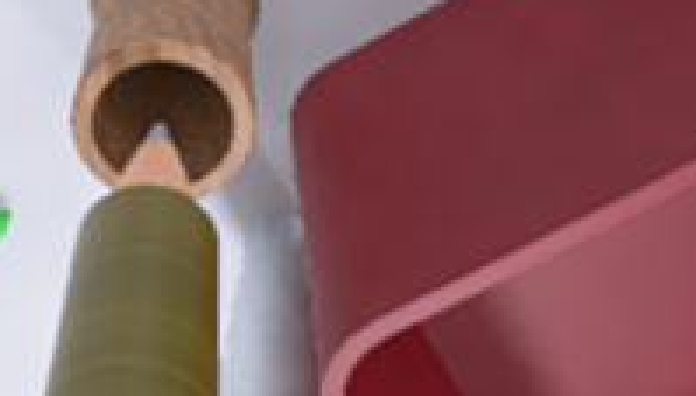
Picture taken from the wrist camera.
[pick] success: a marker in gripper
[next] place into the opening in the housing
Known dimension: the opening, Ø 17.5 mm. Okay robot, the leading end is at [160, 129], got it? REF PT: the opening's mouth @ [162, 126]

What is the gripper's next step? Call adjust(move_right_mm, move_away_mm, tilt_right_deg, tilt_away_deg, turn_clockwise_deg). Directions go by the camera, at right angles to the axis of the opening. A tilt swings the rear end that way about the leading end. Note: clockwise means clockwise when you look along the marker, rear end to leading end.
adjust(0.3, -0.4, 0, 0, 0)
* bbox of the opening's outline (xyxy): [90, 59, 235, 189]
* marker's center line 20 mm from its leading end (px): [151, 214]
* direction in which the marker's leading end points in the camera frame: [0.06, -0.55, 0.83]
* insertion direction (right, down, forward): [0.06, -0.55, 0.83]
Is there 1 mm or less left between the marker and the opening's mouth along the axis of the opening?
yes
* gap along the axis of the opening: 0.000 m
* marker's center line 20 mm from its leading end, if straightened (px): [151, 214]
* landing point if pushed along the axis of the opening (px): [160, 129]
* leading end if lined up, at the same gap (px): [162, 126]
